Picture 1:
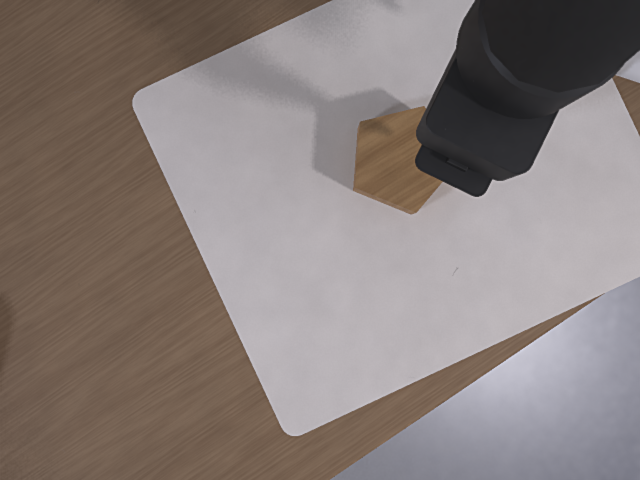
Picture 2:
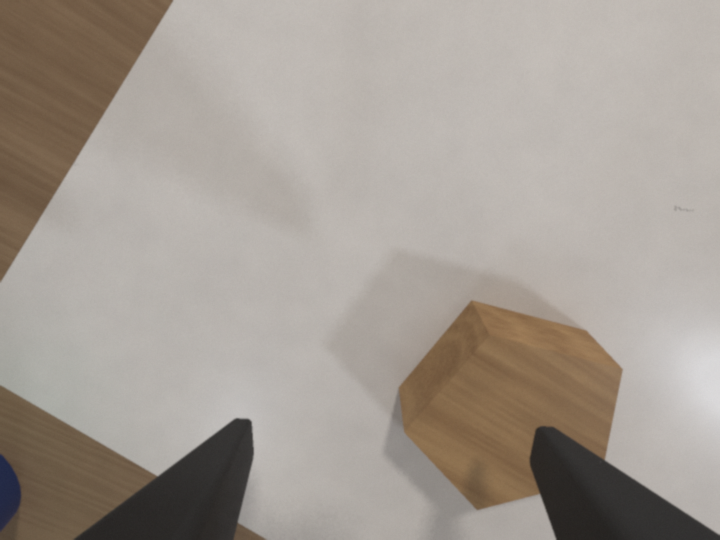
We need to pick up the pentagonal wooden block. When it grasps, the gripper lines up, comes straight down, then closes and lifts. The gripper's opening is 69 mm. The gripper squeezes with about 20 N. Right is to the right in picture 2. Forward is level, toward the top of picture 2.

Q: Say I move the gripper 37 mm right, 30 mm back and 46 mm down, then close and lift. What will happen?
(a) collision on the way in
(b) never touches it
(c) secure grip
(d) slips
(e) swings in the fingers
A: a
